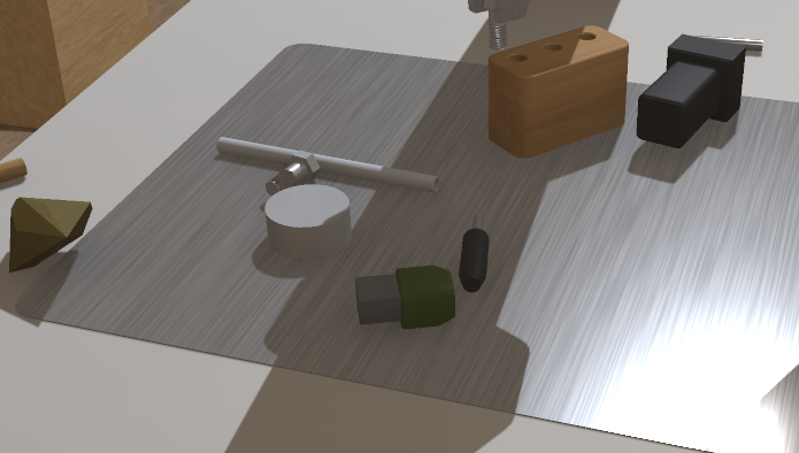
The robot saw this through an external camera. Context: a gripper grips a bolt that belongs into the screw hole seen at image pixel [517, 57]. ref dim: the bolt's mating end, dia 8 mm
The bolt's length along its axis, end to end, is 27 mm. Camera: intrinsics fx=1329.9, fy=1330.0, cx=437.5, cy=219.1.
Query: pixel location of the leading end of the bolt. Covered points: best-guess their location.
[497, 46]
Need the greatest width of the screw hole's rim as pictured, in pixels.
18 px
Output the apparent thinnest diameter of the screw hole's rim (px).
7 px
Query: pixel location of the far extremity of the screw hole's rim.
[517, 53]
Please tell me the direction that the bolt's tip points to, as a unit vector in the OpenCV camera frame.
[0.03, 0.84, 0.55]
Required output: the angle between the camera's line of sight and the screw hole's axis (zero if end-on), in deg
66°
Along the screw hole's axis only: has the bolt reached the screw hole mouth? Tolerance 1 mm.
no
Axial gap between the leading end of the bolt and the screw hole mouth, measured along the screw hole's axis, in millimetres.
9.2 mm
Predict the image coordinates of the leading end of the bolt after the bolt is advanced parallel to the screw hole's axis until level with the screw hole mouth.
[497, 65]
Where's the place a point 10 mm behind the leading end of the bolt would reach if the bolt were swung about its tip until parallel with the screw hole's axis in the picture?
[497, 26]
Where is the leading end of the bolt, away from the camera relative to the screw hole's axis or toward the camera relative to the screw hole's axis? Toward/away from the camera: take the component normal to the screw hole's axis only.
toward
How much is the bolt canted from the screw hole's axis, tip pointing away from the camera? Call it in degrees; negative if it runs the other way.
2
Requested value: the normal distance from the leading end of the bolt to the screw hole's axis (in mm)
12.5 mm
